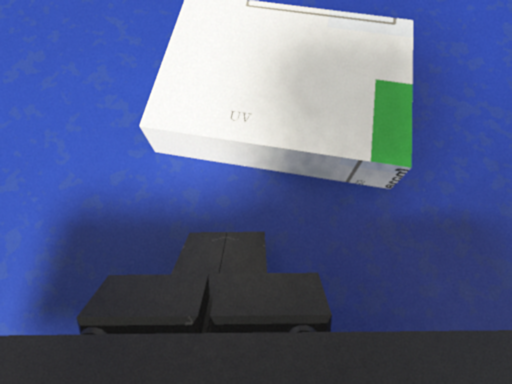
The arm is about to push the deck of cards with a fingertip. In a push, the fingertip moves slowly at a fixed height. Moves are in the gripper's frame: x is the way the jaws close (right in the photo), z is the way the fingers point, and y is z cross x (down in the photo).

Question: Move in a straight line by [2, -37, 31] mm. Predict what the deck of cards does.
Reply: It slides, and turns clockwise by about 10° (seen from above).

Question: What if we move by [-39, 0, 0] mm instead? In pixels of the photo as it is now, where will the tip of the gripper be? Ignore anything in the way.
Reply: [108, 252]
